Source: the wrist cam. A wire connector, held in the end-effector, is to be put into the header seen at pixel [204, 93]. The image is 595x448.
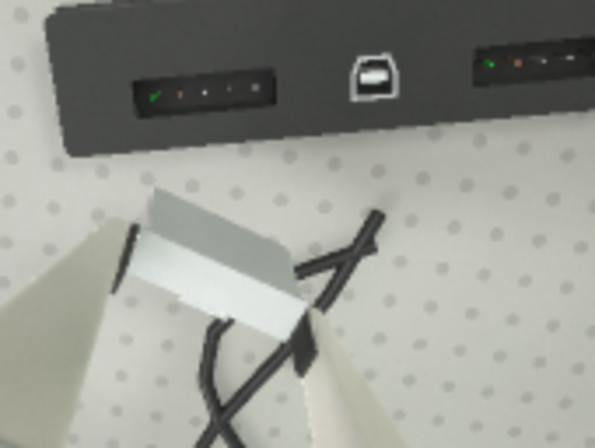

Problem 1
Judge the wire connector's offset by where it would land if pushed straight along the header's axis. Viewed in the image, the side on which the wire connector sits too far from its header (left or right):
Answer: Right
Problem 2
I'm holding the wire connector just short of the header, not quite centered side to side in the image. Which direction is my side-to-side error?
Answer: Rightward.
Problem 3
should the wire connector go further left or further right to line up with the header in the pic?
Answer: further left
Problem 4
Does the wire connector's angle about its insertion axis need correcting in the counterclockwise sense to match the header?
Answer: Yes.
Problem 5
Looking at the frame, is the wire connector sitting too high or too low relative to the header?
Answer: Too low
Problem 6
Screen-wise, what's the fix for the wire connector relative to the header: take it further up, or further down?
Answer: Take it further up on the screen.
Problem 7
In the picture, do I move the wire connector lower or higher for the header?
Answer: Move it higher in the picture.
